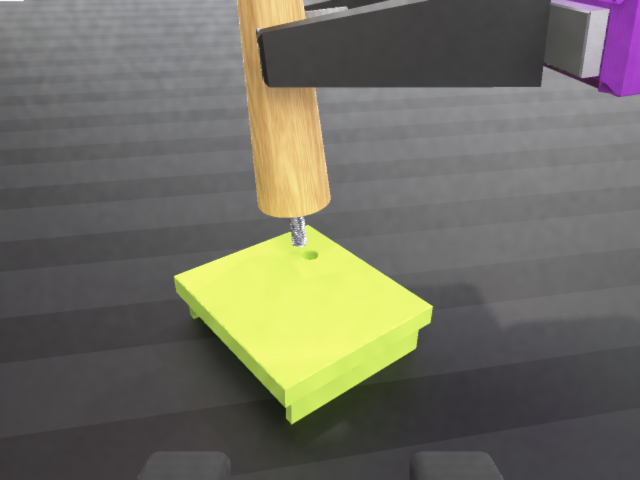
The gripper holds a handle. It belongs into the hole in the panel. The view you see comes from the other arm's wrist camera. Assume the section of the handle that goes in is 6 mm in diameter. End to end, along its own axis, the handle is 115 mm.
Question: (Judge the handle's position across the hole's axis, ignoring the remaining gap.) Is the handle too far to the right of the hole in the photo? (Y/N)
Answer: N
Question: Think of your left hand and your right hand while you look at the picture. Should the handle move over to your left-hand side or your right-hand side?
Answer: It should move over to the right-hand side.
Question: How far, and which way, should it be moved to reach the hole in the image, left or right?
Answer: 4 mm right
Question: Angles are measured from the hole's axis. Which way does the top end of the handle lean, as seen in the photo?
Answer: Left
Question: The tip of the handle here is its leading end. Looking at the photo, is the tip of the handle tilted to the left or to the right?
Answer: To the right.
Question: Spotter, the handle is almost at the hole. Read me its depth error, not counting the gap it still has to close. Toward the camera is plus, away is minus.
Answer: -3 mm
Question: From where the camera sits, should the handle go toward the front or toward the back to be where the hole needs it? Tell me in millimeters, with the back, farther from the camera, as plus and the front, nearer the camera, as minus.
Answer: -3 mm
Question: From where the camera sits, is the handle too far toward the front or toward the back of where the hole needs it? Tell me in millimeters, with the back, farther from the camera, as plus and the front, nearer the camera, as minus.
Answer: +3 mm
